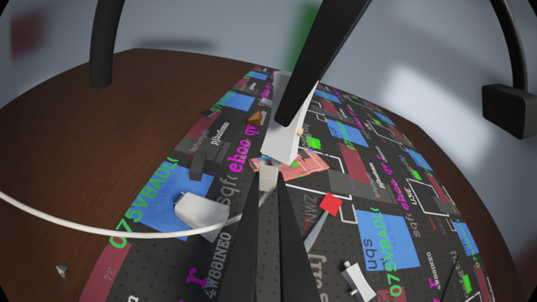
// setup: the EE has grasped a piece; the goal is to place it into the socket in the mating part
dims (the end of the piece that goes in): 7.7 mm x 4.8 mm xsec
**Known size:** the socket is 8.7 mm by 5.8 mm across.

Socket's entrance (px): (269, 162)
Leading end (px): (276, 164)
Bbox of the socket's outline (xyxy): [263, 160, 275, 165]
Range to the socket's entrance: 13.2 cm
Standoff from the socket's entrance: 0.1 cm
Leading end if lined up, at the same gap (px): (269, 162)
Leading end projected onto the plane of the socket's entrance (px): (276, 164)

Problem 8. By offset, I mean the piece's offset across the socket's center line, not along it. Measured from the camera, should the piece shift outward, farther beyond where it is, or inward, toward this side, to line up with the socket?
Outward

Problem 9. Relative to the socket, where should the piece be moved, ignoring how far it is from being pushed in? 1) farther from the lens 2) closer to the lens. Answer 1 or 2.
1

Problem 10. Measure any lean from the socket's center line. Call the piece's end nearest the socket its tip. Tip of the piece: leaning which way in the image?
Left

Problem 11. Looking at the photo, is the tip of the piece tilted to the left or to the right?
To the left.

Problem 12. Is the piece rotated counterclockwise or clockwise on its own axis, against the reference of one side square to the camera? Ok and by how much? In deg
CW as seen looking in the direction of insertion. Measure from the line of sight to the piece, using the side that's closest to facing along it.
Can't tell exactly from this view: somewhere between 28° clockwise and 8° counterclockwise. A closer look or another angle would help.

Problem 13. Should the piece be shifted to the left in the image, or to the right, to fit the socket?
It should be shifted to the left.

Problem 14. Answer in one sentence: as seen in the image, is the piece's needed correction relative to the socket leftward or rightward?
Its needed correction is leftward.

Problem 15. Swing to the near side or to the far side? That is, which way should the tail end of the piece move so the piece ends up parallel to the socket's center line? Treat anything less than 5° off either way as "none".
none

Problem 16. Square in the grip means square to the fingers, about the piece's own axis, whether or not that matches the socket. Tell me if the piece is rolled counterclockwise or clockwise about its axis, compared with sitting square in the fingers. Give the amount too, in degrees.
Unclear from this view: probably between 15° clockwise and 21° counterclockwise. I'd look again from closer, or from another side.

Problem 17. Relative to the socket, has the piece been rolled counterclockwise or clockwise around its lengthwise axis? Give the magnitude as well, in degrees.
Unclear from this view: probably between 34° clockwise and 2° counterclockwise. A closer look or another angle would help.
